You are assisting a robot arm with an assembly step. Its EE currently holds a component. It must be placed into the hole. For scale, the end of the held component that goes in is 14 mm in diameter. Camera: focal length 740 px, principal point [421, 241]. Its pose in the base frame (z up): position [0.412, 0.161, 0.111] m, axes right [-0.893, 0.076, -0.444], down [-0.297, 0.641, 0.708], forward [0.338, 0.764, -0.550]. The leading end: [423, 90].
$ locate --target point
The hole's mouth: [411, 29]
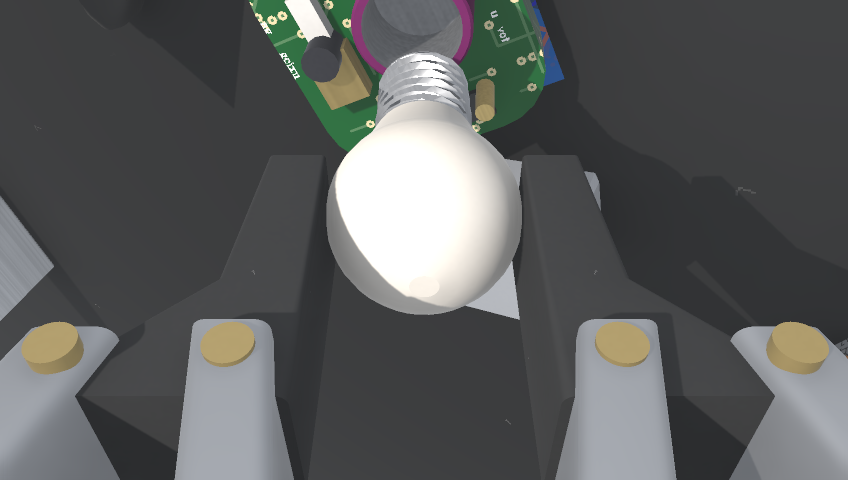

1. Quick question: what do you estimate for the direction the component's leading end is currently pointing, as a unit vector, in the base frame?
[0.45, 0.12, -0.88]
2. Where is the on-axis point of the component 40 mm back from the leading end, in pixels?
[424, 279]
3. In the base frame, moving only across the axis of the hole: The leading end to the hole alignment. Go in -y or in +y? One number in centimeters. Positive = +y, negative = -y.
-0.85
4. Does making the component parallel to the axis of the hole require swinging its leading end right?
Yes
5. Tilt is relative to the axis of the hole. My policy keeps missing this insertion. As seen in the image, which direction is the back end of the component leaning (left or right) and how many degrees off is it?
Right, 4 degrees
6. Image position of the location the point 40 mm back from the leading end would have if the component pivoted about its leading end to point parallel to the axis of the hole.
[398, 269]
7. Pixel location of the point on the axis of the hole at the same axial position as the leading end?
[410, 37]
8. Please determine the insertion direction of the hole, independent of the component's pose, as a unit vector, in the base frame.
[0.38, 0.16, -0.91]
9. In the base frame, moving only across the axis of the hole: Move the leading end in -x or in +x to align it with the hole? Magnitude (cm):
+x, 0.18 cm
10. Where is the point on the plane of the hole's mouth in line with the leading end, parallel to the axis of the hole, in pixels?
[424, 82]
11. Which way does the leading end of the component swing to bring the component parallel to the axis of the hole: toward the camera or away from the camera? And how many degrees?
Away, 1°
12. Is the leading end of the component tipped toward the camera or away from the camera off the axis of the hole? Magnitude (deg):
Toward, 1°
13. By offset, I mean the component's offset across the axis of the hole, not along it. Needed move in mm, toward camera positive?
8.2 mm
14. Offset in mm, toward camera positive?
-8.2 mm
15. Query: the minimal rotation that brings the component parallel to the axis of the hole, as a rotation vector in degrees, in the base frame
[2, 4, 1]
